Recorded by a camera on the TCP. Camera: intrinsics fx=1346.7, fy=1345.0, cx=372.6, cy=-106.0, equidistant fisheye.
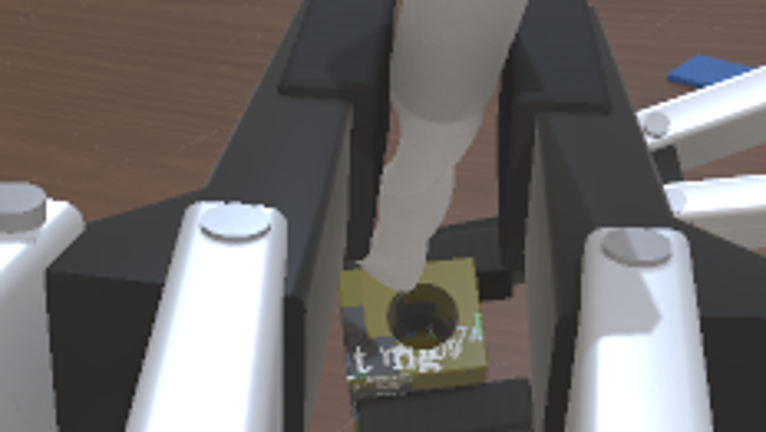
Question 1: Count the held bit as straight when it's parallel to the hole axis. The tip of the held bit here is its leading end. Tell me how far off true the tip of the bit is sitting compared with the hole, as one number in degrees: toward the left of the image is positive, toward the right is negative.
5.8°
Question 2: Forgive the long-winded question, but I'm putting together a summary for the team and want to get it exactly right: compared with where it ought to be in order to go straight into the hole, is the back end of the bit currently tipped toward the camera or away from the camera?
Toward
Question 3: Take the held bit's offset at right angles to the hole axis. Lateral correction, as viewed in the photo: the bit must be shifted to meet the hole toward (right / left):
Right
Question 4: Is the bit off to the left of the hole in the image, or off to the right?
It's off to the left.
